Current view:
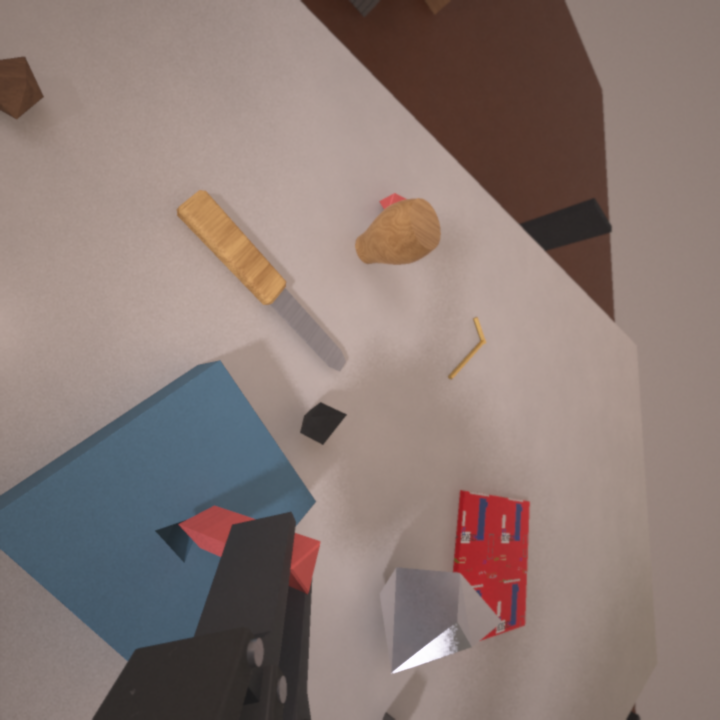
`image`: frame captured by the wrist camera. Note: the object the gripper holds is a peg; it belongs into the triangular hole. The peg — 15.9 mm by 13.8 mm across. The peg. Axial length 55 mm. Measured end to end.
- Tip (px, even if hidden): (197, 525)
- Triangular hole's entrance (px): (181, 535)
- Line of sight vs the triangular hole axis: 25°
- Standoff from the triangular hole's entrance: 2.5 mm
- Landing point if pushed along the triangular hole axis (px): (194, 523)
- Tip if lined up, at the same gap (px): (184, 537)
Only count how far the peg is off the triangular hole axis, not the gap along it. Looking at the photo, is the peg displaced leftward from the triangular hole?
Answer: No
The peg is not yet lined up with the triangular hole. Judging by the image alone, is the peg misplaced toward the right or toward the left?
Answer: Toward the right
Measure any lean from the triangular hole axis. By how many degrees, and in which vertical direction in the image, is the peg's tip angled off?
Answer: 5° up
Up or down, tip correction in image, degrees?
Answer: Down 5°
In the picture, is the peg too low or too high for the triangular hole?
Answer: It's too high in the picture.
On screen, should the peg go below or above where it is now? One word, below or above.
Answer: below
